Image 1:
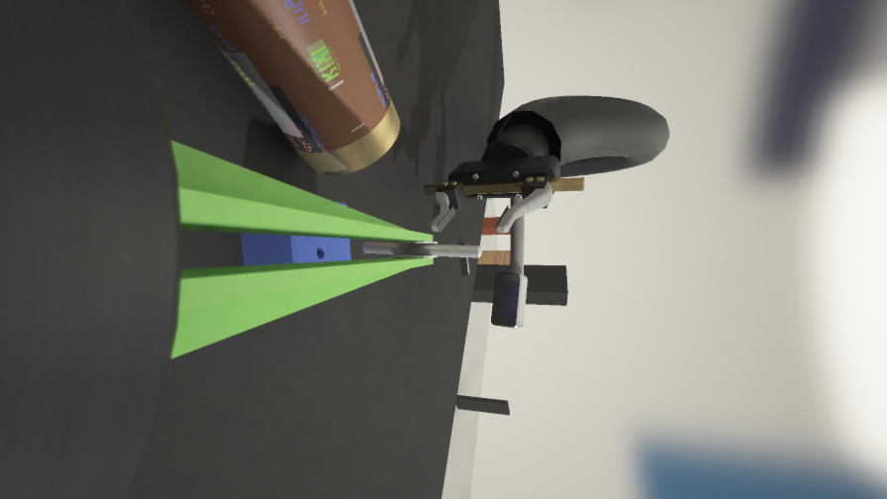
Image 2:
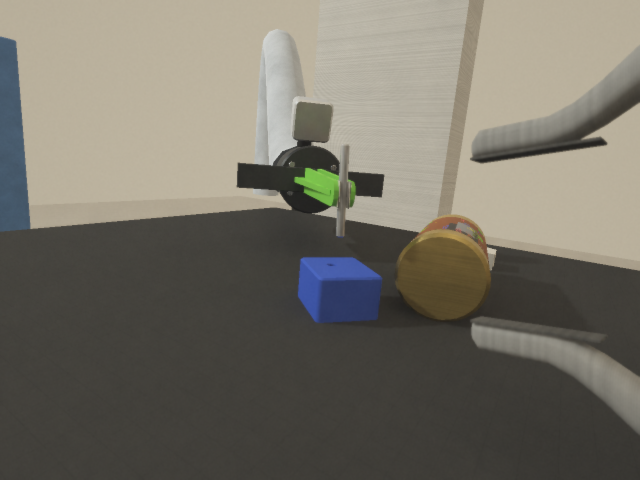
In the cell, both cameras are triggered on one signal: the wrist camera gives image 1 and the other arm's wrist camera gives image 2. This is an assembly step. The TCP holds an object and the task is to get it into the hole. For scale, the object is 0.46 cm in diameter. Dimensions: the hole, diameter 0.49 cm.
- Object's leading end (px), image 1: (364, 247)
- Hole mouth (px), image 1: (321, 252)
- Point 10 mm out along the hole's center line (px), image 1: (342, 252)
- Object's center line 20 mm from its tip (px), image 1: (409, 249)
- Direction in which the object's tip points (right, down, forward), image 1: [-0.96, -0.03, 0.27]
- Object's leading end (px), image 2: (339, 237)
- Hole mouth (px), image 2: (331, 264)
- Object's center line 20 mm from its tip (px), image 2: (342, 200)
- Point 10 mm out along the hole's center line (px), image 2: (333, 247)
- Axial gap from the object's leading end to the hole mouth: 17 mm
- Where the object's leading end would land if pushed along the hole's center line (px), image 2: (337, 267)
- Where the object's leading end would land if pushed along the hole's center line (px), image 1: (328, 247)
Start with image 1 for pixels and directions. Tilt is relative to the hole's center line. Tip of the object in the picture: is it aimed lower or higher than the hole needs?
higher
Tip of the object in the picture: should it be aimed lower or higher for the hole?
lower
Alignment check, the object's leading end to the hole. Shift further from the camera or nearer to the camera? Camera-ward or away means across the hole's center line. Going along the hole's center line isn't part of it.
Nearer
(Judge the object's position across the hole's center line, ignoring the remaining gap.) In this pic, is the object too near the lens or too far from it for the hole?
Too far
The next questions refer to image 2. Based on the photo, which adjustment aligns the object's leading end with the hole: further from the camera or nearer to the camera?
Further
